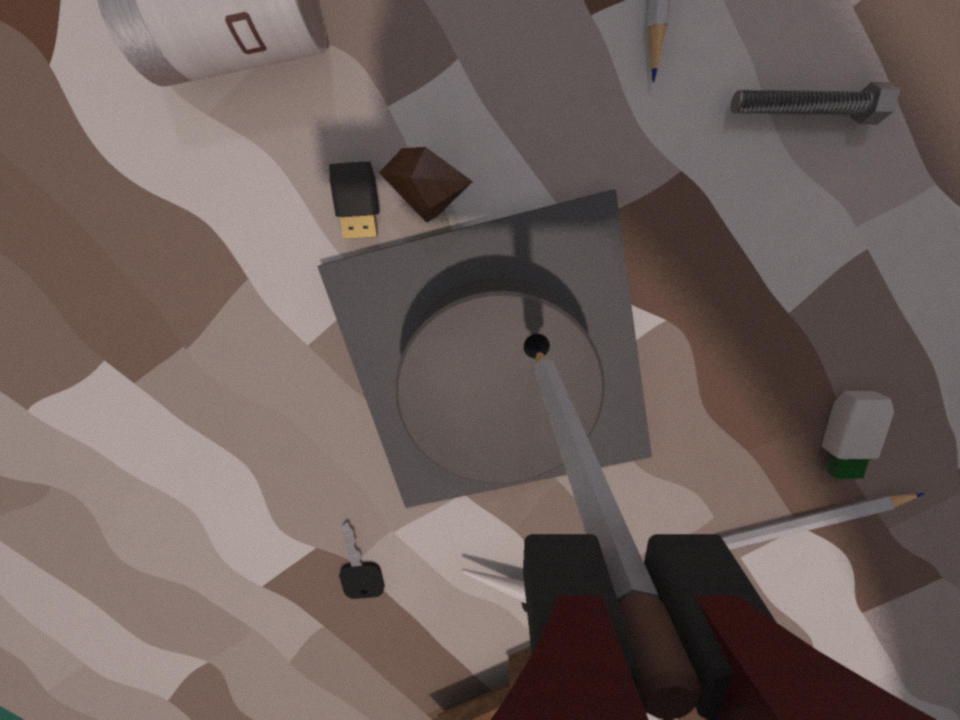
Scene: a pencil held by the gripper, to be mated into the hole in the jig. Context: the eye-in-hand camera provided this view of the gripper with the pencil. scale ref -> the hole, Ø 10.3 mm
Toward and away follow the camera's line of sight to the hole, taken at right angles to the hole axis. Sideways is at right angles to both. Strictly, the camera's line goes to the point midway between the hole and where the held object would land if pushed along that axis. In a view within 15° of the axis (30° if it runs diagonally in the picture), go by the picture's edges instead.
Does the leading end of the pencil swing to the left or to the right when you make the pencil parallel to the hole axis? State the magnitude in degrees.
0°
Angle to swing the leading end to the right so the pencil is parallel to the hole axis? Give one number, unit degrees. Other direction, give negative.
0
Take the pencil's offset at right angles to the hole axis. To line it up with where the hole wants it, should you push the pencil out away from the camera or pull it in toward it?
Push out
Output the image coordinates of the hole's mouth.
(536,346)
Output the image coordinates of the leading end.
(537,351)
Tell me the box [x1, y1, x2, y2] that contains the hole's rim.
[523, 333, 549, 358]
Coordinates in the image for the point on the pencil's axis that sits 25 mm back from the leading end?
(547,376)
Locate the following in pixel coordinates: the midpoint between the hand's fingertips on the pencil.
(619,554)
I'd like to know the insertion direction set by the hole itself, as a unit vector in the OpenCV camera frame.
[0.00, -0.34, 0.94]
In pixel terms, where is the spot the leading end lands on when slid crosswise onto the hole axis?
(539,353)
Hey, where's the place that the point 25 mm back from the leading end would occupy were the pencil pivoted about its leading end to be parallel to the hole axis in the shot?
(547,376)
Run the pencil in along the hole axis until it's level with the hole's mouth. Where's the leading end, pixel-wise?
(535,344)
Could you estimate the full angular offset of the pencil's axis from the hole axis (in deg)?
0
